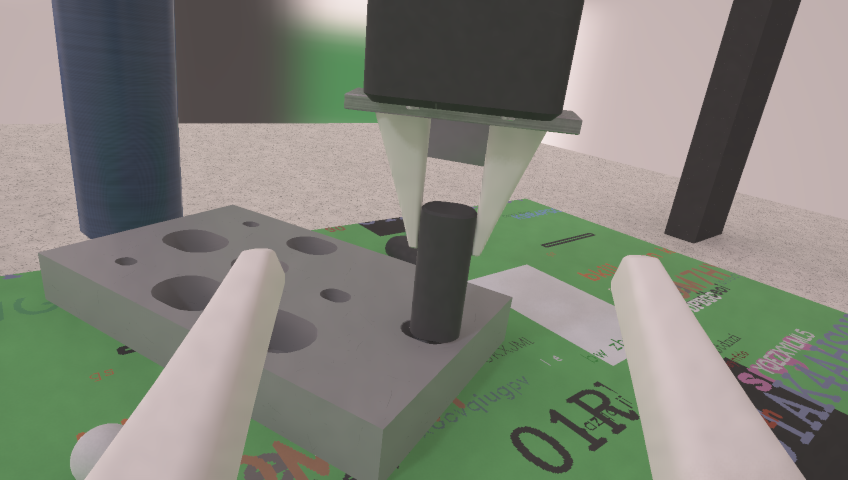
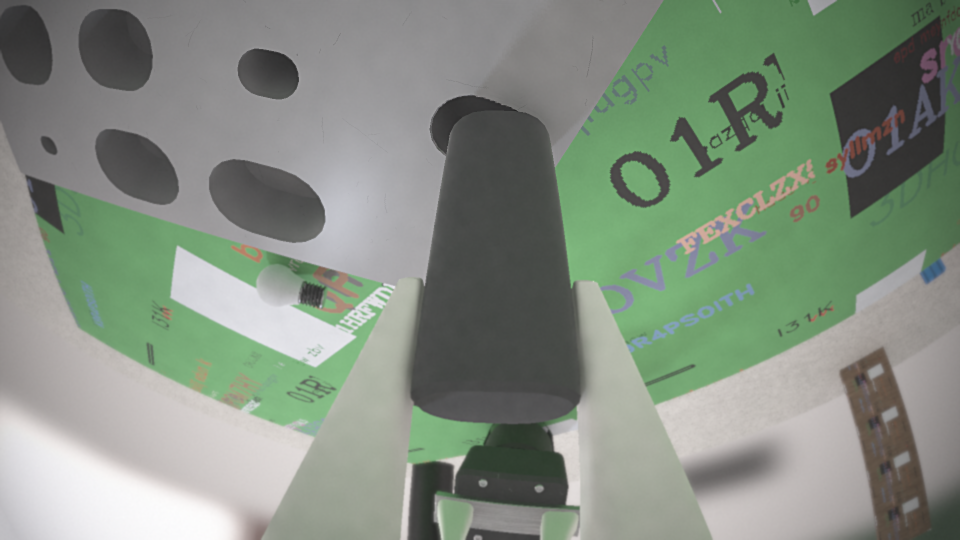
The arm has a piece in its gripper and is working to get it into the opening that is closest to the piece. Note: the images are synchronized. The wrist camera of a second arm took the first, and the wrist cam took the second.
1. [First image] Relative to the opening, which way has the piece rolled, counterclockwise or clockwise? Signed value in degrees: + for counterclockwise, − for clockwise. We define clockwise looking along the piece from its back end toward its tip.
23
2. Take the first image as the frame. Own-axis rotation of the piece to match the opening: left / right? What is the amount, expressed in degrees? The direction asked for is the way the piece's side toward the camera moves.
23 degrees left
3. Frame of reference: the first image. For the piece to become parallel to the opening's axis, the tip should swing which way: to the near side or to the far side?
Near side
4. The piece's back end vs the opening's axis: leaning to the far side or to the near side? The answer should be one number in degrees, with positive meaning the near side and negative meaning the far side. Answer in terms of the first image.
3
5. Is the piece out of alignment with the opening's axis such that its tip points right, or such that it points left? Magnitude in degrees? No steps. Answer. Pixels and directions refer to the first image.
1 degree right
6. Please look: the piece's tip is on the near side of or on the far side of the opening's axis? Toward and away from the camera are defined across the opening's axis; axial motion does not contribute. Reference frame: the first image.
Near side
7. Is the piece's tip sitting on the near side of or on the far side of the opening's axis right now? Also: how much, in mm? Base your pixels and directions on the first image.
1 mm to the near side
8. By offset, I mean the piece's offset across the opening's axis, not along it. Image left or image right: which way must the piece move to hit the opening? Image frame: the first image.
Image left
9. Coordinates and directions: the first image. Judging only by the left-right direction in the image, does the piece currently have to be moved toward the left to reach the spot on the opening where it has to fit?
Yes
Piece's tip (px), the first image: [434, 332]
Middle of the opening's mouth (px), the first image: [425, 330]
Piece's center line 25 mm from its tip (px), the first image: [440, 286]
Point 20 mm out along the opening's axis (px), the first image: [430, 293]
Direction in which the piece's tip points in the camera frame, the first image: [-0.09, 0.91, 0.40]
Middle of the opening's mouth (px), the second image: [482, 135]
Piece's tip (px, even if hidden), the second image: [499, 140]
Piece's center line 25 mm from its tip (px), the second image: [499, 213]
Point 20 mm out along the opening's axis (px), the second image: [479, 185]
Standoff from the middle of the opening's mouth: 1 mm
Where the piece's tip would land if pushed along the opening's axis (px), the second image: [499, 139]
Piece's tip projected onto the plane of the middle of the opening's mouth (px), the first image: [434, 333]
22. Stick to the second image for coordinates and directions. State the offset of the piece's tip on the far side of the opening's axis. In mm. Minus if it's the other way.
1
